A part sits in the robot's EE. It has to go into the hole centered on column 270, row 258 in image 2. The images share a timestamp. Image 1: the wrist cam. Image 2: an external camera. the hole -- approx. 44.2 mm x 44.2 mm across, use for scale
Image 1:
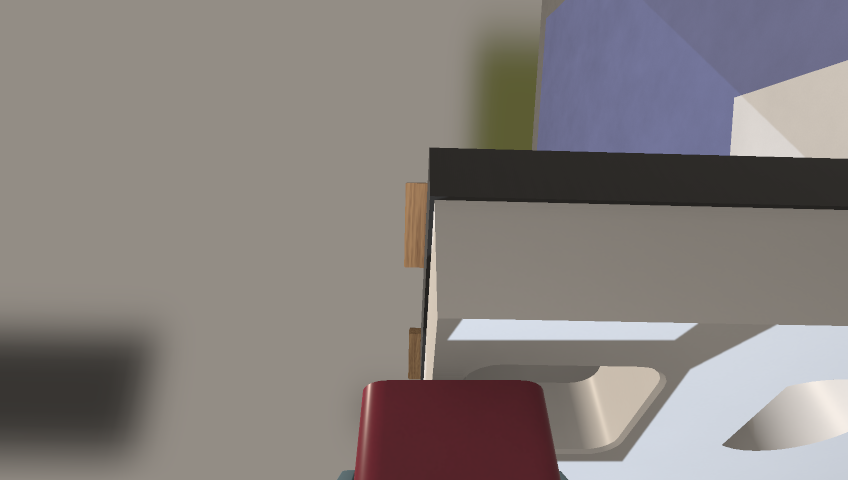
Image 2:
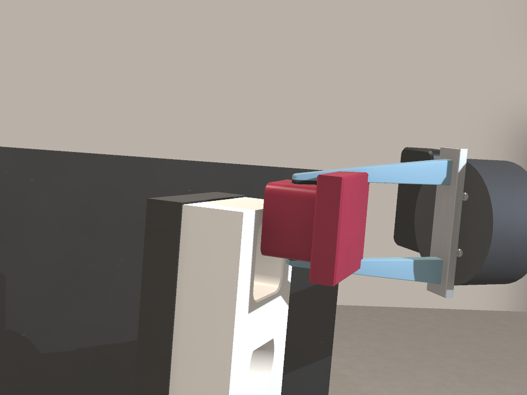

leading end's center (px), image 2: (275, 216)
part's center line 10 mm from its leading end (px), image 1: (452, 464)
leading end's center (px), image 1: (450, 422)
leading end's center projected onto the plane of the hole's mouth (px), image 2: (273, 216)
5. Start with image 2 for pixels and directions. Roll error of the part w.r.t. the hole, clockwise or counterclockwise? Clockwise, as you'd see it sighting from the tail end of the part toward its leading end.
counterclockwise
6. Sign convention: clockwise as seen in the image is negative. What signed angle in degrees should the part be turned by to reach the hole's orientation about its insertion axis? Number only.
-2
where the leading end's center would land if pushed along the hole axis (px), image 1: (450, 416)
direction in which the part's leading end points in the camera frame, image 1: [0.00, -0.69, 0.72]
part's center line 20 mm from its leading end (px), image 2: (309, 220)
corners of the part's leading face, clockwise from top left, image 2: (265, 183), (290, 179), (285, 246), (259, 256)
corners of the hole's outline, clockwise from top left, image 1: (468, 366), (672, 369), (610, 453), (453, 451)
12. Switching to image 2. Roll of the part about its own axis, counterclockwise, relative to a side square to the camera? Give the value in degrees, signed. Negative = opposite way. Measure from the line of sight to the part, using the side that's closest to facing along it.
+8
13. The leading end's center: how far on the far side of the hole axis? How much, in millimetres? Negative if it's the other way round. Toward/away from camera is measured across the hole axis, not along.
-4.9
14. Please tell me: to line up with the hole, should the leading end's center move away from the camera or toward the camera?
away
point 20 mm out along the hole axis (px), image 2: (303, 262)
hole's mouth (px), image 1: (549, 415)
